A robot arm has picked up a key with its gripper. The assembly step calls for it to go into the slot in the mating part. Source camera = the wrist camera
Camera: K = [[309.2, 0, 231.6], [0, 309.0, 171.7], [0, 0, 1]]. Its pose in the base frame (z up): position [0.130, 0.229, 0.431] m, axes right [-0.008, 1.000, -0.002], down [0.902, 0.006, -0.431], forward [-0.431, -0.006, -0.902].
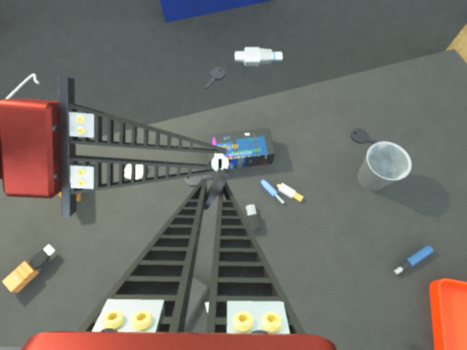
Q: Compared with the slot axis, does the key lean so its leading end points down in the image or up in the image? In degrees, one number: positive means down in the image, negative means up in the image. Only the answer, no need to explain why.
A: 0
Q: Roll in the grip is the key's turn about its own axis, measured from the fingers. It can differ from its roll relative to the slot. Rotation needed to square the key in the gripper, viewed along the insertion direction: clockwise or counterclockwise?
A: Counterclockwise
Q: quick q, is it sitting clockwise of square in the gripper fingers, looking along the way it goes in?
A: yes
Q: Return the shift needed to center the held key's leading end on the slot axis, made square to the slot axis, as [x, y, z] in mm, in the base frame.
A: [-2.0, 2.4, 1.4]
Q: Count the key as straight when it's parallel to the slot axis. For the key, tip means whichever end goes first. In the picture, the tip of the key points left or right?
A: right
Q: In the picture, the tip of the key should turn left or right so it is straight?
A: left
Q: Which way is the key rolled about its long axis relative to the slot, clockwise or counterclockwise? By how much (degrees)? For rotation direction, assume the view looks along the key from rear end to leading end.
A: Clockwise, 32 degrees
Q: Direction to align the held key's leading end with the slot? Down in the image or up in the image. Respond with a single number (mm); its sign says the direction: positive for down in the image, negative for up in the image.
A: -2.4
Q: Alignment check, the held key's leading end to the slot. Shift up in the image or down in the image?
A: Up
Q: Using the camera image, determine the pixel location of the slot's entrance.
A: (220, 163)
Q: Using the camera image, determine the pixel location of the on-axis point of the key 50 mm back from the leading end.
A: (214, 193)
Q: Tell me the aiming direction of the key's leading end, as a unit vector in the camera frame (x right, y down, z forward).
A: [-0.01, -0.24, 0.97]
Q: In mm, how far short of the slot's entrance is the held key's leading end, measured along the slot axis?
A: Unclear when looking along the axis: probably 11 to 36 mm. A look from the side would help.
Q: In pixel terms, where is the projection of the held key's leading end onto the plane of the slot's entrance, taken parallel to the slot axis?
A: (216, 166)
